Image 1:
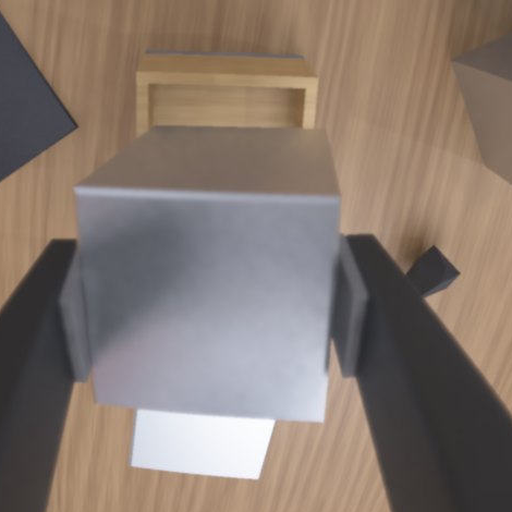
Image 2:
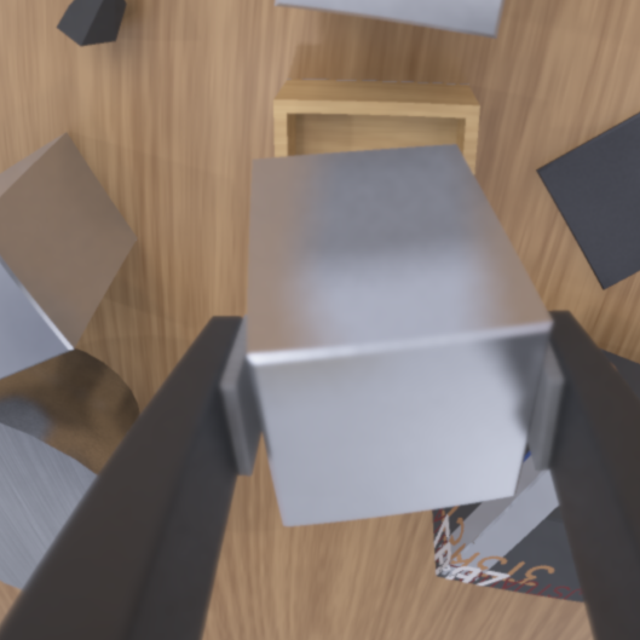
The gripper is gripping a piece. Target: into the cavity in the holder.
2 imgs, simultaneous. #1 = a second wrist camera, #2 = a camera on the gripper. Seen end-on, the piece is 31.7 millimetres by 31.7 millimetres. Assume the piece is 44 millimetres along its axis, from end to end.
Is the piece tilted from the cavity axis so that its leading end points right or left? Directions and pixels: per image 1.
Right
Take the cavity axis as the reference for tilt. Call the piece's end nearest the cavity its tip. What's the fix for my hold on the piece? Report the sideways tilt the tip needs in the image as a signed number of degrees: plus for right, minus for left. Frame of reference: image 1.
-8°
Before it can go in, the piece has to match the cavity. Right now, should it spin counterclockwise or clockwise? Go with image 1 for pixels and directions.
clockwise
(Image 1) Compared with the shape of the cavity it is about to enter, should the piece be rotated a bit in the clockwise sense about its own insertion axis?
Yes
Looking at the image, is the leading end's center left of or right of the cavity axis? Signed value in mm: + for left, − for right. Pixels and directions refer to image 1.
-2.1
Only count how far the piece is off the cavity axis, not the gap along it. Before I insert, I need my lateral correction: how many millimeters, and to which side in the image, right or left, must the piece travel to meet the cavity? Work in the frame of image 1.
2.1 mm, left
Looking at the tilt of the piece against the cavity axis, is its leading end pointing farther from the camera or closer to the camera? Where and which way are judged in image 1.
Farther
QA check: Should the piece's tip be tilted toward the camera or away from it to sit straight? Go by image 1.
The tip should be tilted 9° toward the camera.
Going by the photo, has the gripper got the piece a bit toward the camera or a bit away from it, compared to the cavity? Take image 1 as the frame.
A bit away from the camera, 2.0 mm.
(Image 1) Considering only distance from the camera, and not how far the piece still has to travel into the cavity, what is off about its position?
It is too far from the camera
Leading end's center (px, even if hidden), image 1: (239, 208)
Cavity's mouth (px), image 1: (224, 159)
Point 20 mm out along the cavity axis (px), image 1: (227, 198)
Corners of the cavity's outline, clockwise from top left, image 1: (148, 83), (306, 88), (293, 228), (148, 224)
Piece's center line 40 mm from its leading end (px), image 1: (208, 302)
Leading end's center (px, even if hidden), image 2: (357, 234)
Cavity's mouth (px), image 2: (373, 198)
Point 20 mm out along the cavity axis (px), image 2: (372, 242)
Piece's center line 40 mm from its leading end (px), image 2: (398, 417)
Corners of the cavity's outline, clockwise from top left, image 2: (286, 112), (466, 118), (453, 276), (290, 271)
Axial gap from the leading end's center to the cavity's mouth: 20.6 mm
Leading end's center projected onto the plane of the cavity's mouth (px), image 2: (361, 189)
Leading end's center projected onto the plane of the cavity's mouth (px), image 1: (234, 166)
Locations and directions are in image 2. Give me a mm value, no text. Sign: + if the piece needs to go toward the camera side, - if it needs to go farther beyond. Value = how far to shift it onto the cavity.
-1.6
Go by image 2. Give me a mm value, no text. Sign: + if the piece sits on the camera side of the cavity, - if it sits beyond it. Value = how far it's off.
1.6
